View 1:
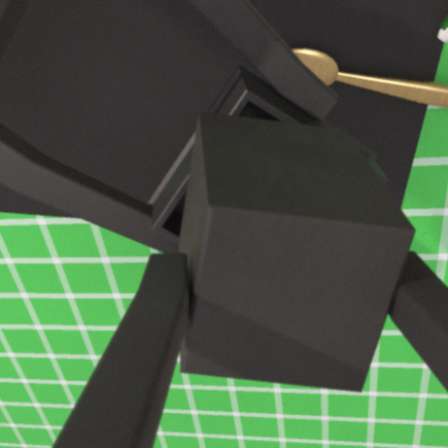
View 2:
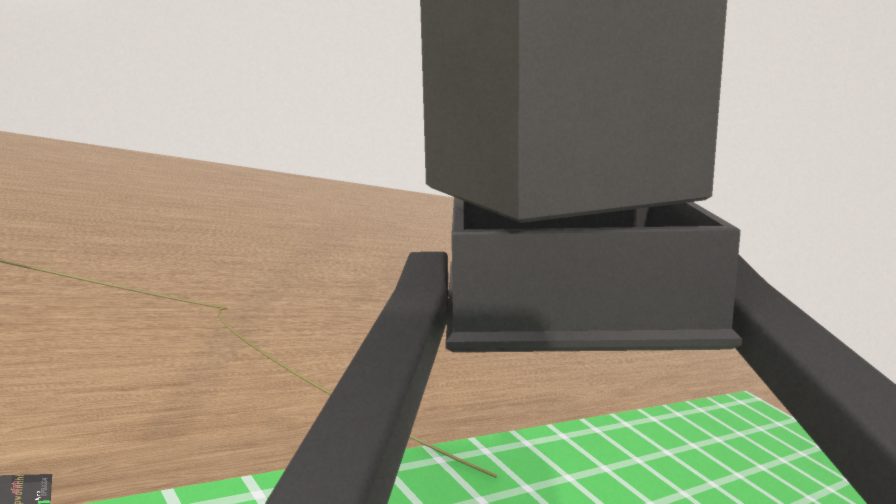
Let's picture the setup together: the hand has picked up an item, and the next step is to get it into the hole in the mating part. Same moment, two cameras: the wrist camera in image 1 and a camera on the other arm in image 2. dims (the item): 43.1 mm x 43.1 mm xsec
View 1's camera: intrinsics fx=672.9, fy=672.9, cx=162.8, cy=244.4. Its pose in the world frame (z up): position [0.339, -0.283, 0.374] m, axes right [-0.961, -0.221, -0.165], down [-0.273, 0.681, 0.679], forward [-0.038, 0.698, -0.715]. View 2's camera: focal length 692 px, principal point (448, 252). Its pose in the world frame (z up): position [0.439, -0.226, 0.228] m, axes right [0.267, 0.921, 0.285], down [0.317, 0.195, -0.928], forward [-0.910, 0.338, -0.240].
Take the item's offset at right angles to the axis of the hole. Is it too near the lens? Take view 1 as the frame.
Yes
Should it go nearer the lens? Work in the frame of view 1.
No
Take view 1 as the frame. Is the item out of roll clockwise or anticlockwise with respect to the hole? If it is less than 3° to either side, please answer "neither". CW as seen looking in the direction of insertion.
Anticlockwise
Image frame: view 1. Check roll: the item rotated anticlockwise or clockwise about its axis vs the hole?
Anticlockwise
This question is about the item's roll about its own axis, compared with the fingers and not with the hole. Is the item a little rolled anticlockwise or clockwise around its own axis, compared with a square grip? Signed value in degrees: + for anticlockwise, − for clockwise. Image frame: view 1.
-8.2
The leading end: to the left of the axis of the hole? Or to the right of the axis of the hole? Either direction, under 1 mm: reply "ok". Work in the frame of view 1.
Left
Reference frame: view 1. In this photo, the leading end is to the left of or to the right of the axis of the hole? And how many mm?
1 mm left
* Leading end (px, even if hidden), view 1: (258, 187)
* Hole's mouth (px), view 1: (267, 205)
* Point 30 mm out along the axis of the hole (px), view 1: (280, 250)
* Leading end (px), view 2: (558, 193)
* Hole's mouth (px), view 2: (573, 203)
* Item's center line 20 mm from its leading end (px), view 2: (560, 96)
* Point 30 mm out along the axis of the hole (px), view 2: (576, 63)
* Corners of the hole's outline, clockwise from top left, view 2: (463, 186), (654, 183), (724, 225), (463, 229)
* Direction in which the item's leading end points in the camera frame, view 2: [0.02, 0.97, 0.26]
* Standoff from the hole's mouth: 3 mm
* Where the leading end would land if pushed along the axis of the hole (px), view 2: (557, 209)
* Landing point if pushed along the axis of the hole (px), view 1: (256, 183)
